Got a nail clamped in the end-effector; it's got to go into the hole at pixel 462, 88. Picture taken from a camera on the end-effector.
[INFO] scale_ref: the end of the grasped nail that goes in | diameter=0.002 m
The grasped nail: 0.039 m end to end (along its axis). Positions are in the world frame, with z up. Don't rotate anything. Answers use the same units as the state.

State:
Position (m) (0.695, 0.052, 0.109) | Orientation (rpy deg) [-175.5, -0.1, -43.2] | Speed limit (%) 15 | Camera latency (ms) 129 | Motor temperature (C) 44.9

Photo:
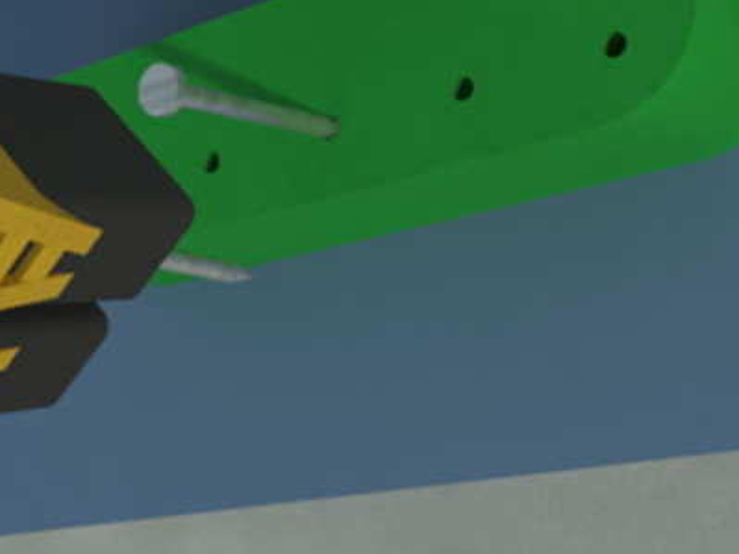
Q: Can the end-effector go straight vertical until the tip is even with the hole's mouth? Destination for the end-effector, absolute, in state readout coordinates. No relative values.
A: (0.695, 0.052, 0.102)
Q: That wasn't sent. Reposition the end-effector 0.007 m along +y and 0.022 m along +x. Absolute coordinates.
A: (0.717, 0.059, 0.109)
